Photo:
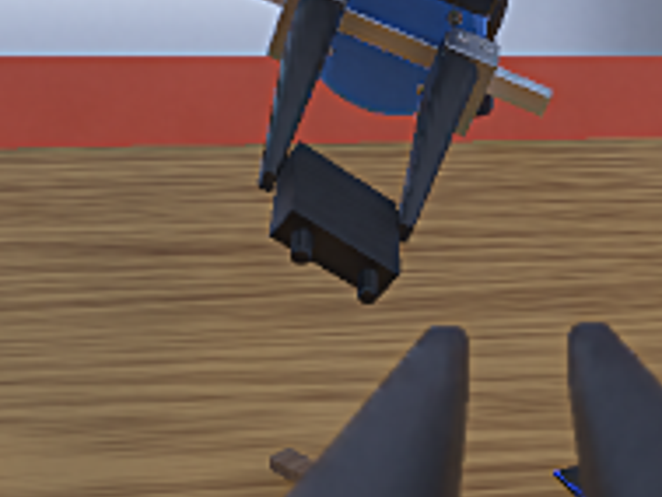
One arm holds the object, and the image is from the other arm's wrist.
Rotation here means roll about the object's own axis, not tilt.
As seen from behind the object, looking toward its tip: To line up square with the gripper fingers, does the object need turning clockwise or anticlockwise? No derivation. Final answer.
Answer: Clockwise
